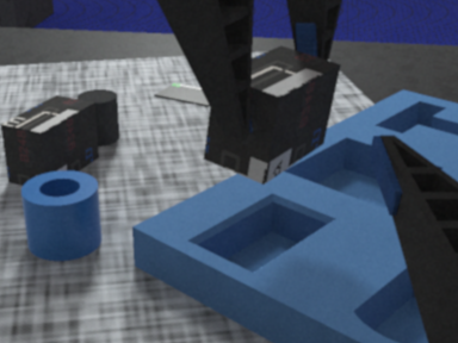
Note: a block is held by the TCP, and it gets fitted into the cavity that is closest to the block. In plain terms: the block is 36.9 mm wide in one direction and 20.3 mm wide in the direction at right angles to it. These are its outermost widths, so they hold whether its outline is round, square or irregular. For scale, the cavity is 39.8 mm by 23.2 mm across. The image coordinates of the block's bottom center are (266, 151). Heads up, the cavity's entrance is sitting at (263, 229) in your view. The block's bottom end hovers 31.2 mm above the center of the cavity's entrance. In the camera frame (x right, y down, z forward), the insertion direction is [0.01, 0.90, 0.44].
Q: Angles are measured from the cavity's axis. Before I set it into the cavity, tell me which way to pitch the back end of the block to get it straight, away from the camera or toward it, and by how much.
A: Away from the camera by 2°
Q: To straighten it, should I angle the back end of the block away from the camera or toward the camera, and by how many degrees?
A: Away from the camera, 2 degrees
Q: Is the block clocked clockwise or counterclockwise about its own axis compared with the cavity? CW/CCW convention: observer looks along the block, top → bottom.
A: Counterclockwise
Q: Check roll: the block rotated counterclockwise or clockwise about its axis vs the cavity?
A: Counterclockwise
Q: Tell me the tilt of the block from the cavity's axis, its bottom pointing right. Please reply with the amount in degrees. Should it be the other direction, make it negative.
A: -7
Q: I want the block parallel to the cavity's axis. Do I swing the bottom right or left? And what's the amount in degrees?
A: 7 deg right
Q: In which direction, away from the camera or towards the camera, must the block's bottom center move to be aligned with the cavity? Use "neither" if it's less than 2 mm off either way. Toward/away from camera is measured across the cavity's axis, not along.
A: Away
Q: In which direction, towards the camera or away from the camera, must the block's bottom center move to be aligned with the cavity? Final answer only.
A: Away
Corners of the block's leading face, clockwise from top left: (203, 159), (267, 122), (323, 143), (263, 184)
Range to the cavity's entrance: 24.5 cm
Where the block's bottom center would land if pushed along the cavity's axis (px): (262, 240)
